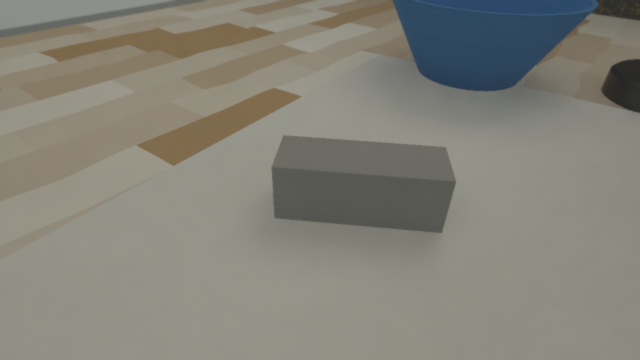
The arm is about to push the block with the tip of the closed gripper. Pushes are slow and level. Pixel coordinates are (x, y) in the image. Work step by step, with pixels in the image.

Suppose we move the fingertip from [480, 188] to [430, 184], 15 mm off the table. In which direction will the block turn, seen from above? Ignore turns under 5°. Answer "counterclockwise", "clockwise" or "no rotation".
Center of mass: [360, 182]
Looking along the push, its line passes 3 mm right of the center of mass.
That leaves almost no lever to turn it.
Answer: no rotation
